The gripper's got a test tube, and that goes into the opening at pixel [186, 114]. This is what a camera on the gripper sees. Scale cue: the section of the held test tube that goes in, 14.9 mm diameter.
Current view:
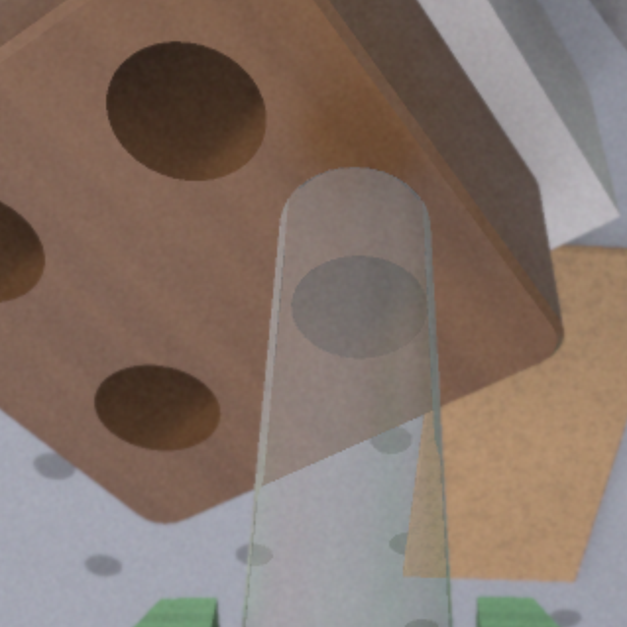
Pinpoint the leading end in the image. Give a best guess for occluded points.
[355, 224]
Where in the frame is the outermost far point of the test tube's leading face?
[346, 276]
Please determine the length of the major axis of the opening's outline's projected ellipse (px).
163
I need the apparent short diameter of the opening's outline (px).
135
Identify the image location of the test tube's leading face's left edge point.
[288, 216]
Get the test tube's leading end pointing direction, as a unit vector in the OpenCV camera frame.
[-0.01, -0.72, 0.69]
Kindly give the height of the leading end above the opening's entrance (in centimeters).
0.66
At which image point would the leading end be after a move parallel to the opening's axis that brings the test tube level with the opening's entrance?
[356, 185]
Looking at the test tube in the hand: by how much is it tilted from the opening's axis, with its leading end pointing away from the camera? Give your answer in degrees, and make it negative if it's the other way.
0.0
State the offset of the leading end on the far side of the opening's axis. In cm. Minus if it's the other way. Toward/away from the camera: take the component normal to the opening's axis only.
0.56
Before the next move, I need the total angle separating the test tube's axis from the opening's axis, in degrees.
0.0
